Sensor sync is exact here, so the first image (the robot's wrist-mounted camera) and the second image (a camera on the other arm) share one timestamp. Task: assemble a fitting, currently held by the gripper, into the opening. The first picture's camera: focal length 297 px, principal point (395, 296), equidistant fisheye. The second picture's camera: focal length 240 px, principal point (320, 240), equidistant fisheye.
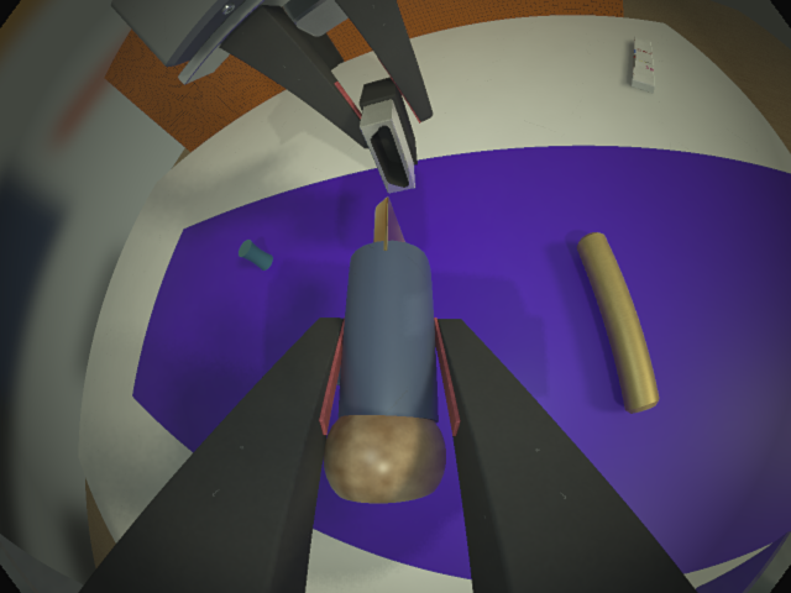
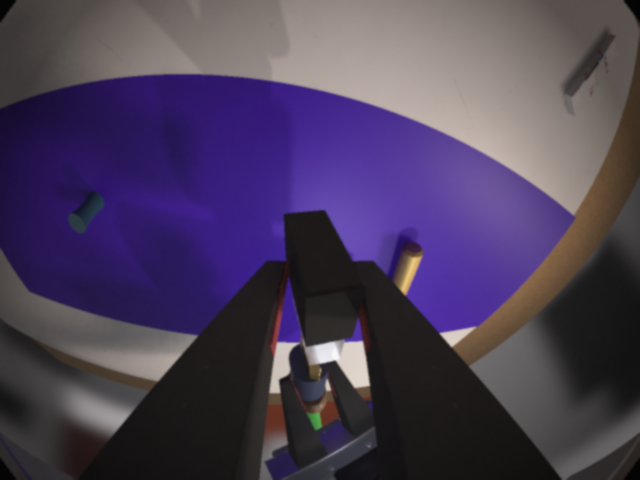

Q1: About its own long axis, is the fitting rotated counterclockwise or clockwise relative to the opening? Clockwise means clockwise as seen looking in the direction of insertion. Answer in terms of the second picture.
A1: clockwise

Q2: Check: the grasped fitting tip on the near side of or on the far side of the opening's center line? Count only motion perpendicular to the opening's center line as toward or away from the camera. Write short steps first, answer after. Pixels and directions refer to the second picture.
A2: The second picture: leading end at (308, 348), opening at (313, 326)
The first picture: leading end at (391, 226), opening at (389, 159)
Let g be the gap along the axis, d the offset away from the second picture's camera, and s the offset to the right in the second picture
s ≈ -1.8 mm
In the second picture it looks 10.9 mm out along the axis: 0.54 g - 0.84 d - 0.01 s = 10.9
In the first picture it looks 20.1 mm out along the axis: 0.57 g + 0.69 d - 0.45 s = 20.1
Solving: g = 27.9 mm, d = 4.9 mm
=> far side

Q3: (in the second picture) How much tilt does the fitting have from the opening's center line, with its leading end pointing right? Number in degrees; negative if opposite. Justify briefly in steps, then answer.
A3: Leading end at (308, 348)
50 mm back along its center line: (308, 381)
If it were straight, that would be at (308, 381)
The difference has a component of 0.0 px right
At about 1.53 px/mm, that's 0.0 / 1.53 = 0.0 mm
Its back end leans asin(0.0 / 50) = 0° that way
=> 0

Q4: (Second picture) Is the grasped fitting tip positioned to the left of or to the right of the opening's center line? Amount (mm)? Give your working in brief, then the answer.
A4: Leading end at (308, 348), opening at (313, 326)
Gap along the axis ≈ 27.9 mm
Pushed straight in, it lands at (309, 316)
Its miss has a component of 4.5 px left
Scale that way ≈ 2.57 px/mm
Offset = 4.5 / 2.57 = 1.8 mm
=> 1.8 mm left

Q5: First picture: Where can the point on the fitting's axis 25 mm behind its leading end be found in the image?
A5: (391, 299)

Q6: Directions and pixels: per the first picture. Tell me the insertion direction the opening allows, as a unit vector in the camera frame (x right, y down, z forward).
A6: [0.00, -0.88, 0.48]

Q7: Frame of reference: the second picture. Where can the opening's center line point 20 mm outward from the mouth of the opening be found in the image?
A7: (312, 350)

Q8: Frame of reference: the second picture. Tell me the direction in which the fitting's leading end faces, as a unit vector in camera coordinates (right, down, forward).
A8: [0.04, -0.80, -0.60]

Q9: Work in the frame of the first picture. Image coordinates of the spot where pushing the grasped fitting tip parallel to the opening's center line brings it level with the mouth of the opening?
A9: (392, 171)
